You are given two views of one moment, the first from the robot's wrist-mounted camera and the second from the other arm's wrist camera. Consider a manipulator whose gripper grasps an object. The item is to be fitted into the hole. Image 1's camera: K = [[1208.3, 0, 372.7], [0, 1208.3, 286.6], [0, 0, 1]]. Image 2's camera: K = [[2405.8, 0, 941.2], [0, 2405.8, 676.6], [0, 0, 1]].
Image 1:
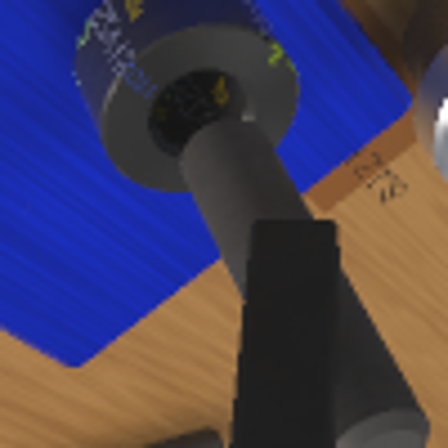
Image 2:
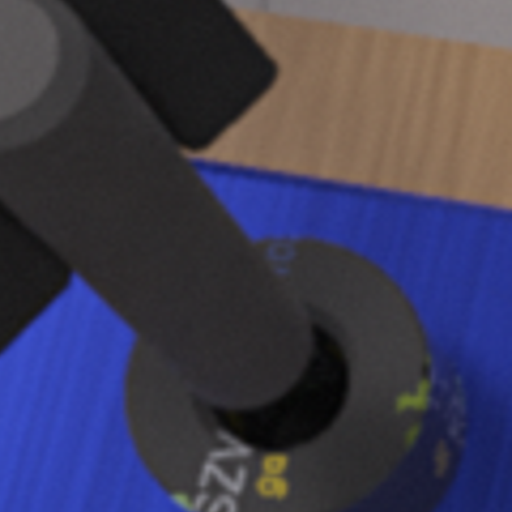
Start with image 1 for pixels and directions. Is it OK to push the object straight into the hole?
Yes. It's lined up and straight, so push it straight in.
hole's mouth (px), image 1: [203, 114]
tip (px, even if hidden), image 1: [221, 148]
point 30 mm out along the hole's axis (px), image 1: [291, 283]
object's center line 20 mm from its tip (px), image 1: [281, 262]
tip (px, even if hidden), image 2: [248, 348]
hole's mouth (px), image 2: [275, 379]
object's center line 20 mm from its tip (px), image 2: [156, 244]
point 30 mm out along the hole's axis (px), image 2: [139, 225]
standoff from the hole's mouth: 6.7 mm
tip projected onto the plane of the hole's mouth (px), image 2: [275, 379]
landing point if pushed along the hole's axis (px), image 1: [203, 114]
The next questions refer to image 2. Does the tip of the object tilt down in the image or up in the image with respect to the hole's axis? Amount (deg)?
0 deg
